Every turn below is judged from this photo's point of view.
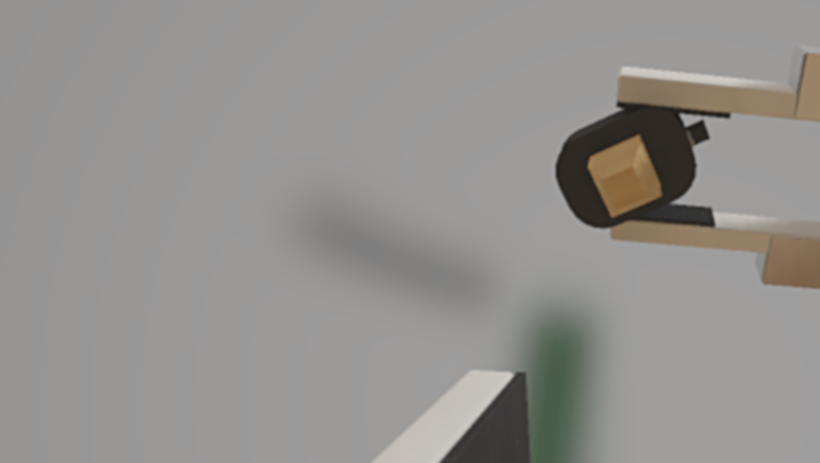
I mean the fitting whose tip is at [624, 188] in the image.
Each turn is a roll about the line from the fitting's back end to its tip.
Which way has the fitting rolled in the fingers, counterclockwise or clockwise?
Counterclockwise
